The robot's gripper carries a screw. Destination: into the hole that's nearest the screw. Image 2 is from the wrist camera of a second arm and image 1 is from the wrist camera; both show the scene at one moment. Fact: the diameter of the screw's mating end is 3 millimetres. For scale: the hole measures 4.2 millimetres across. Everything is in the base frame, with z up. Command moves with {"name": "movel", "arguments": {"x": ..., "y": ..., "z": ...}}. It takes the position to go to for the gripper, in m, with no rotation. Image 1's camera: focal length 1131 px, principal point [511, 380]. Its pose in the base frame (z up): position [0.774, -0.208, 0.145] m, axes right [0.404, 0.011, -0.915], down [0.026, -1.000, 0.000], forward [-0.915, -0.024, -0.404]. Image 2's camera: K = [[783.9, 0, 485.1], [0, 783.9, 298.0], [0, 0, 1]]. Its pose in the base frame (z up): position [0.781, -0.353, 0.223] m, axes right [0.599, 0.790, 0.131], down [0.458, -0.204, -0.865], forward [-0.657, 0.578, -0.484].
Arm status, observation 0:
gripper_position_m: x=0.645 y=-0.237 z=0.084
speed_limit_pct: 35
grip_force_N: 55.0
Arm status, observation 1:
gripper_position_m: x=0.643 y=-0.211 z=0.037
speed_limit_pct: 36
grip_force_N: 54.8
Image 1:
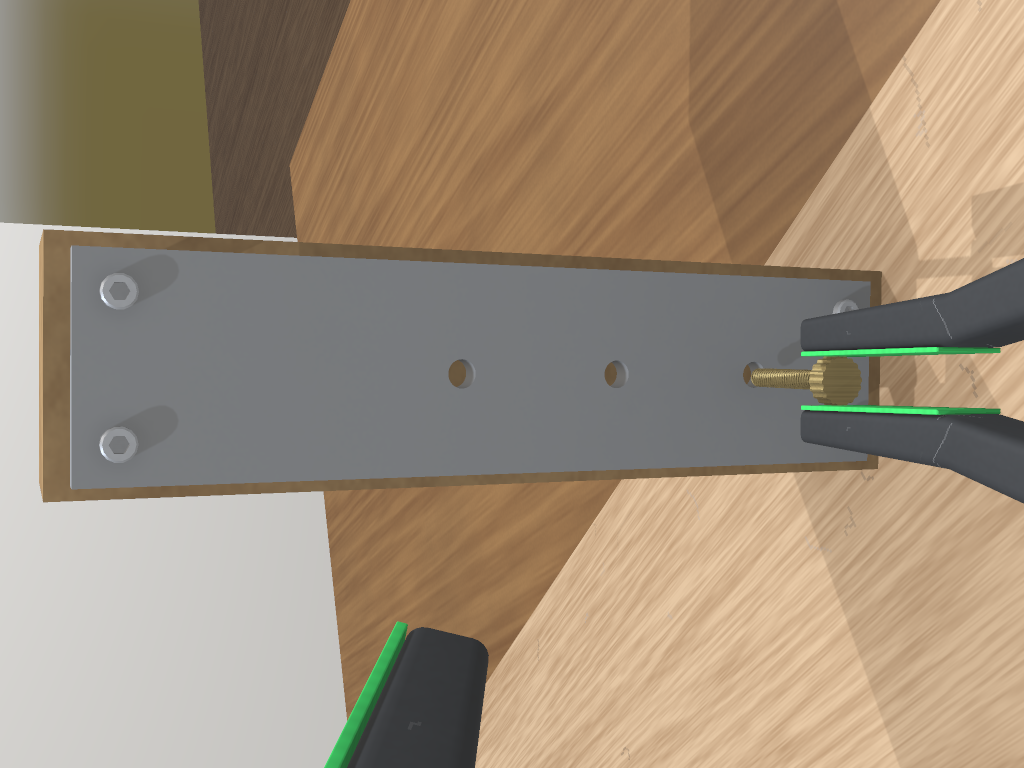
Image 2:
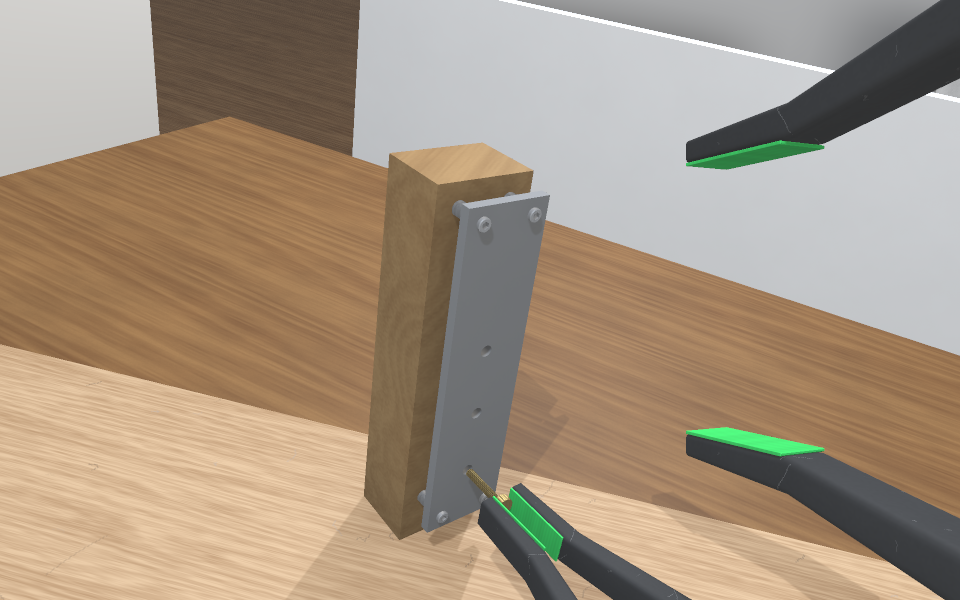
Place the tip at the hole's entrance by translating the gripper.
{"name": "movel", "arguments": {"x": 0.641, "y": -0.211, "z": 0.037}}
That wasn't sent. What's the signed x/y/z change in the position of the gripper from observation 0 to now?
x=-0.002 y=0.026 z=-0.047
